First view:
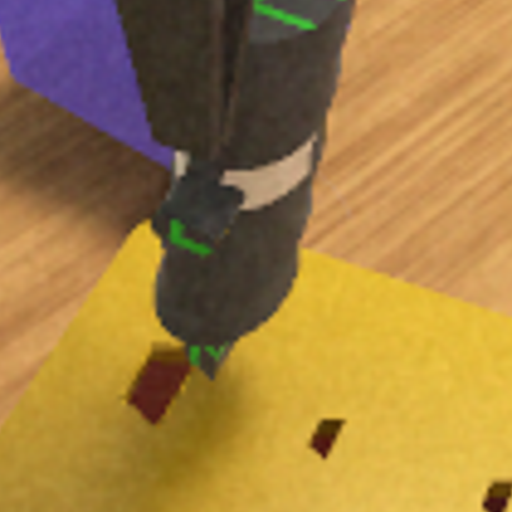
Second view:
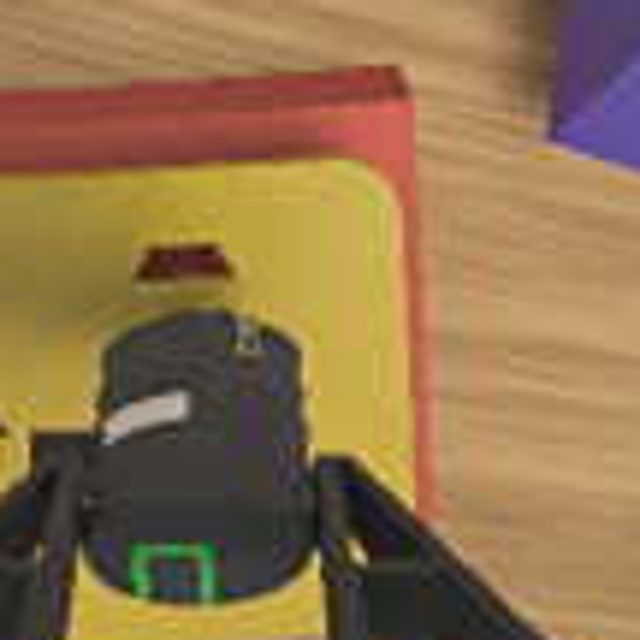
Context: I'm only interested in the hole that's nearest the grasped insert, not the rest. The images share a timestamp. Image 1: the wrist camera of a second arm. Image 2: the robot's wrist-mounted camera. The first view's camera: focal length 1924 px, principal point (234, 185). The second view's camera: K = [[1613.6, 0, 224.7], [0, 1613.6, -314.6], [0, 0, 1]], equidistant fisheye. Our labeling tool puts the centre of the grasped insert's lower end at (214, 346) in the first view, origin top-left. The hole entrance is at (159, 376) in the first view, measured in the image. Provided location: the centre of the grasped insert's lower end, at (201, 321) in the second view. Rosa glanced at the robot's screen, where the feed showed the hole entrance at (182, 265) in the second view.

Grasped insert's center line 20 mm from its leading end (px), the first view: (239, 205)
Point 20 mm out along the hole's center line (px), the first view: (171, 237)
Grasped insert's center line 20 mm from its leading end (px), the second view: (200, 406)
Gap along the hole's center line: 5 mm
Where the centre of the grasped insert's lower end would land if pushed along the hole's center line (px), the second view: (201, 304)
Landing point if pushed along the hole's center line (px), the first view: (210, 381)

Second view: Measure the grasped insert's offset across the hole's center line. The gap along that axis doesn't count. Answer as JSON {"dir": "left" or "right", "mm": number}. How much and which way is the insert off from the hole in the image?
{"dir": "right", "mm": 2}

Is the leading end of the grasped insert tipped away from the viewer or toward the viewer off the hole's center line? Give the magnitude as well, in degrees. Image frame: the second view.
3° toward

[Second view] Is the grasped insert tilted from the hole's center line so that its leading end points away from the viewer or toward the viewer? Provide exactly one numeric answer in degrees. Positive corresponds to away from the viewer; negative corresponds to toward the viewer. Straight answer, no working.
-3

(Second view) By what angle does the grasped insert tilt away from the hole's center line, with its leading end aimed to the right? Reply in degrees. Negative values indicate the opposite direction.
0

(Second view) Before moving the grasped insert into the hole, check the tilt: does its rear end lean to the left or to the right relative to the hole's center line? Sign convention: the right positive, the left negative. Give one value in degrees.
0

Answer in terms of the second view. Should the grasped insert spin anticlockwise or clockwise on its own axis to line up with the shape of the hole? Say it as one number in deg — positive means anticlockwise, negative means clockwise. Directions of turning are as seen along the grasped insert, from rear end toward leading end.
2

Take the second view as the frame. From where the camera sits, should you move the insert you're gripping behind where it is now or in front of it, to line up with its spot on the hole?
In front

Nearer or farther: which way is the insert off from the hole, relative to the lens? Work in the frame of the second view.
Farther

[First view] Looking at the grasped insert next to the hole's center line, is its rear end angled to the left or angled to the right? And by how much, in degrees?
2° right
